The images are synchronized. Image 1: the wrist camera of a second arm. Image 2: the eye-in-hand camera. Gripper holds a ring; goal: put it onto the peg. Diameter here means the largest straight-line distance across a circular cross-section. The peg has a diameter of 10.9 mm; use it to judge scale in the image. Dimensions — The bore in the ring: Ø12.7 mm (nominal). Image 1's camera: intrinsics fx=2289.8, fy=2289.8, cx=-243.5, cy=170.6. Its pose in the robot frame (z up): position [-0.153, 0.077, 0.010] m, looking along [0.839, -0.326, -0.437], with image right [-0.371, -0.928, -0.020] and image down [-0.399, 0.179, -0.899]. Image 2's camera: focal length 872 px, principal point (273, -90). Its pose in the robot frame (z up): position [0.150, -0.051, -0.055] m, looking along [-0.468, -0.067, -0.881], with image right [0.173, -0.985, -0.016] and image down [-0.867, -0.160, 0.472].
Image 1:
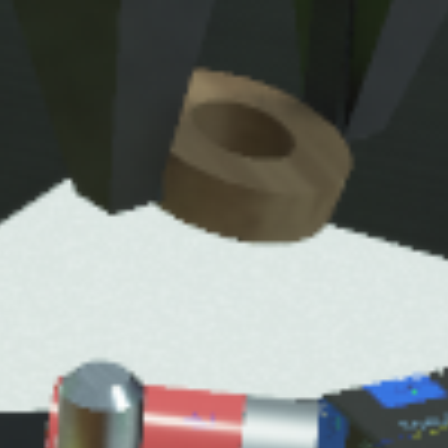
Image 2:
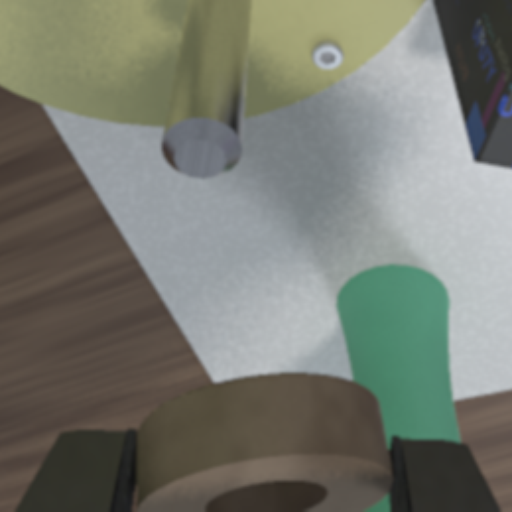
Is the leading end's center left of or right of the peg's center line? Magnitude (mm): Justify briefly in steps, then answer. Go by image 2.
Leading end at (259, 422), peg at (200, 159)
Gap along the axis ≈ 29.2 mm
Pushed straight on, it lands at (265, 213)
Its miss has a component of 69.6 px right
Scale that way ≈ 7.36 px/mm
Offset = 69.6 / 7.36 = 9.5 mm
Answer: Right, 9.5 mm

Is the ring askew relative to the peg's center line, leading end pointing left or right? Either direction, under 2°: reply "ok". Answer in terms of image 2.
Left

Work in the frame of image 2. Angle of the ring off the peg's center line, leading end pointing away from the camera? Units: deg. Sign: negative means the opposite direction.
-12

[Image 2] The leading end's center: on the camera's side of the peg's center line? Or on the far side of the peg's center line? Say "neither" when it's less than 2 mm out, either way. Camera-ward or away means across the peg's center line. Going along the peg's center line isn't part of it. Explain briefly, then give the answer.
Image 2: leading end at (259, 422), peg at (200, 159)
Image 1: leading end at (223, 180), peg at (103, 374)
Let g be the gap along the axis, d the offset away from image 2's camera, and s the offset to the right in image 2
s ≈ 9.5 mm
In image 2 it looks 26.7 mm out along the axis: 0.7 g + 0.71 d - 0.04 s = 26.7
In image 1 it looks 24.2 mm out along the axis: 0.86 g - 0.41 d + 0.31 s = 24.2
Solving: g = 29.2 mm, d = 9.4 mm
Answer: Far side

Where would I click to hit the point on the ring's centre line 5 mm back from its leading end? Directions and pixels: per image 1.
(236, 146)

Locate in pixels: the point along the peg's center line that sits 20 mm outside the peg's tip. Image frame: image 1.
(110, 235)

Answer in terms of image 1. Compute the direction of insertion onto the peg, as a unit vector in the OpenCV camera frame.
[0.02, 0.90, 0.44]

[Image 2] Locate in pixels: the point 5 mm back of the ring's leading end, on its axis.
(264, 474)

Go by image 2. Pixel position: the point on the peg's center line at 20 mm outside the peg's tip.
(184, 287)

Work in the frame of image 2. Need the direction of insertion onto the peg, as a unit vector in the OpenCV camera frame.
[0.02, -0.47, 0.88]

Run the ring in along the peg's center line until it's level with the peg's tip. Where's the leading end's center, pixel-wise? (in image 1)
(207, 388)

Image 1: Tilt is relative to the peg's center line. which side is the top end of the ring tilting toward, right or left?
right

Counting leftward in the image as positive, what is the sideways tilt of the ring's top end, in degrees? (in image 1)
-14°

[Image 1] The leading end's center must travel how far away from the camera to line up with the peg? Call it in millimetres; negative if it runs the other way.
1.4

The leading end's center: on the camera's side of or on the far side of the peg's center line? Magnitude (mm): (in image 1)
Camera's side, 1.4 mm
